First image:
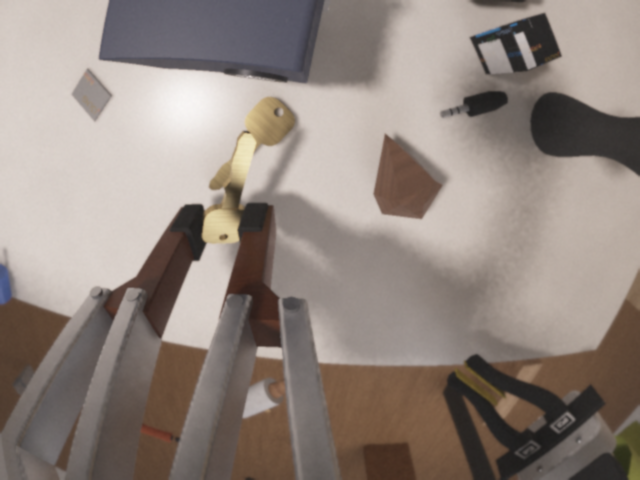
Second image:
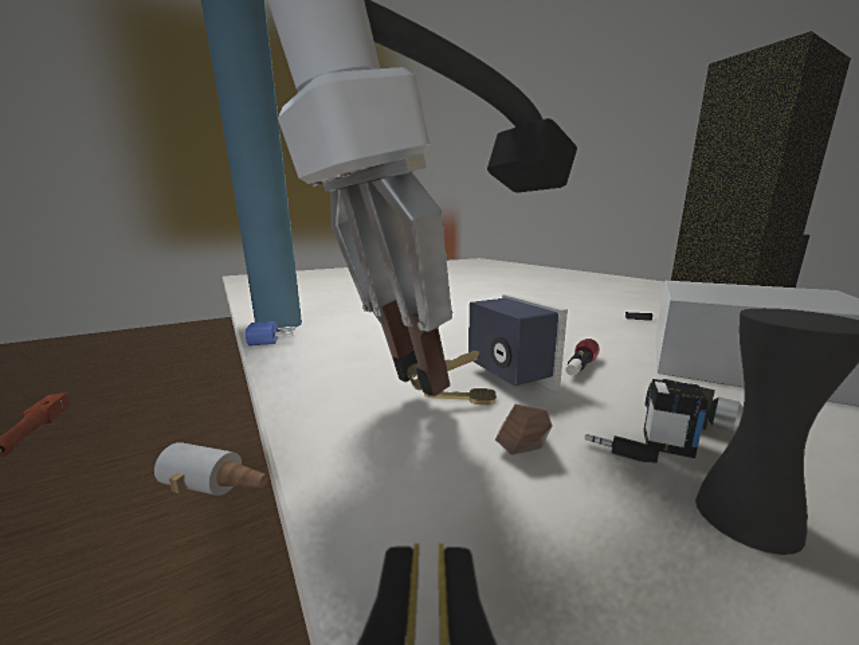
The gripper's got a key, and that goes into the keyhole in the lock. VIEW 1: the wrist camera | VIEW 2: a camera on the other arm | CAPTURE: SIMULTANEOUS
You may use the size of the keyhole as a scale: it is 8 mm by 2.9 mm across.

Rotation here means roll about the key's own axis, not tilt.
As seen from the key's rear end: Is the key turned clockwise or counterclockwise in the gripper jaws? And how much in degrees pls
27° clockwise
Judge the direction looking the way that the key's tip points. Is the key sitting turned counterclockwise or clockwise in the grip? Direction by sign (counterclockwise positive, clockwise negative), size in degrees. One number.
-27
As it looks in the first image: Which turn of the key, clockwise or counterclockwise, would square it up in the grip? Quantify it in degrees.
27° clockwise
